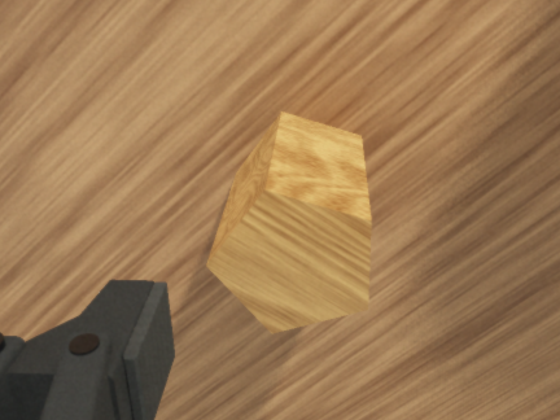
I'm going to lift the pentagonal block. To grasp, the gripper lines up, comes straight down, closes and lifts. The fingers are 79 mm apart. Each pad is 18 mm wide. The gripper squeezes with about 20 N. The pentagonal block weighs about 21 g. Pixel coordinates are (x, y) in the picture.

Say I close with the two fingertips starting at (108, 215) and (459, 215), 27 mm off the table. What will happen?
It's held firmly, and lifts cleanly.
